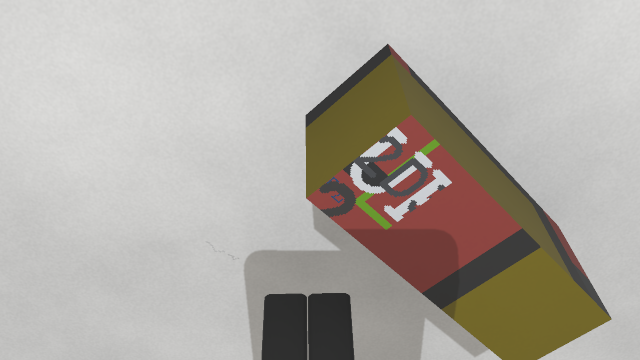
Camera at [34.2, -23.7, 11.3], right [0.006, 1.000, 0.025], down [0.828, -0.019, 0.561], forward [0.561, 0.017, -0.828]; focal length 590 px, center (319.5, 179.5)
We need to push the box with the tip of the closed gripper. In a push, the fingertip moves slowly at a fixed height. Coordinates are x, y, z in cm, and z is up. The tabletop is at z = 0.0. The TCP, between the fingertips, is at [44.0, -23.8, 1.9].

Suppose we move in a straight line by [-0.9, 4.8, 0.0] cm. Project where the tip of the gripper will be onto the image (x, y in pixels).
[528, 276]

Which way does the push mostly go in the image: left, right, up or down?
right

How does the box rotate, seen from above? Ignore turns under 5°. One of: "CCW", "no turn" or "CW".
CCW

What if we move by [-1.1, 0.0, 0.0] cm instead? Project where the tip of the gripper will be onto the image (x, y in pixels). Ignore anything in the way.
[306, 275]

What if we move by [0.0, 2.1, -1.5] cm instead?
[391, 263]

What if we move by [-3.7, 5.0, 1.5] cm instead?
[599, 212]
